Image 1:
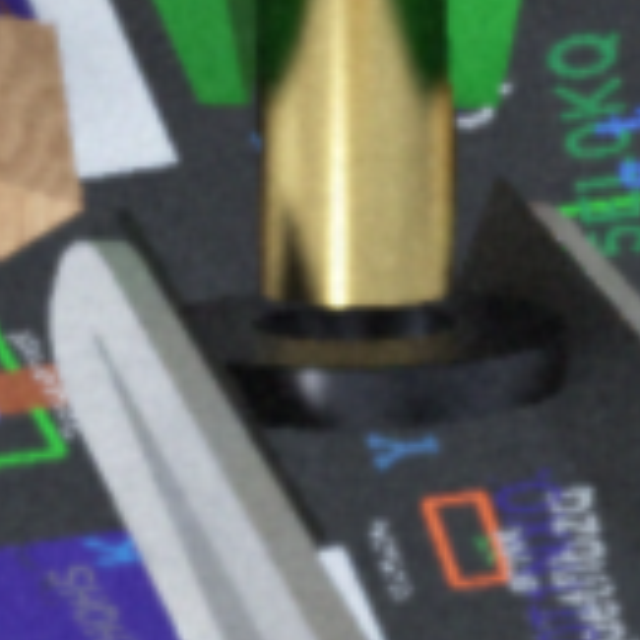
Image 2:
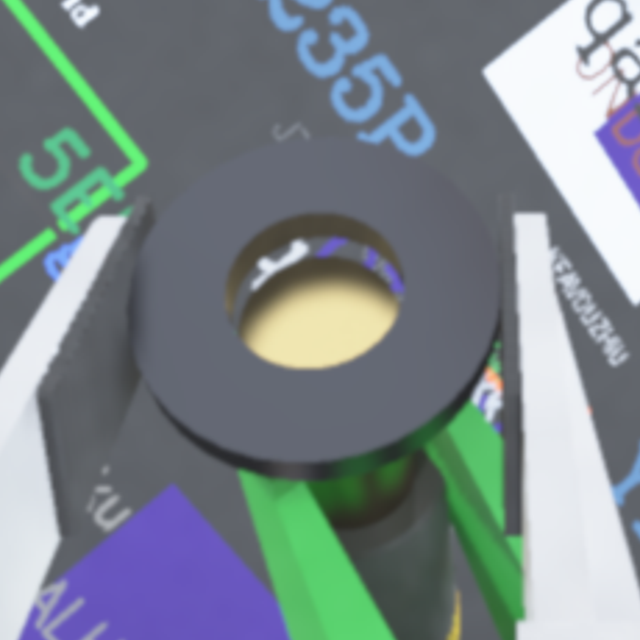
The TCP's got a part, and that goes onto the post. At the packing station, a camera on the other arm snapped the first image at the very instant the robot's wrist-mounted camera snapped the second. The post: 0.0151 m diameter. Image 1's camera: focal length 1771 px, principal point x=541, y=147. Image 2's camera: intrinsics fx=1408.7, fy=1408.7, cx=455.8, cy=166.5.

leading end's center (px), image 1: x=355, y=321
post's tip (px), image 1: x=357, y=287
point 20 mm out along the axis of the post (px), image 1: x=357, y=542
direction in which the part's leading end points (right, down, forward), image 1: [0.01, -1.00, -0.09]
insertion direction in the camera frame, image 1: [0.01, -1.00, -0.10]
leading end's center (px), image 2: x=319, y=311
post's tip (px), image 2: x=320, y=325
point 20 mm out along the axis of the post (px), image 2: x=294, y=203
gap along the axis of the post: 2.6 mm
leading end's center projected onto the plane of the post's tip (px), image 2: x=322, y=325
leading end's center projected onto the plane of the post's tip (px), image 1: x=355, y=288
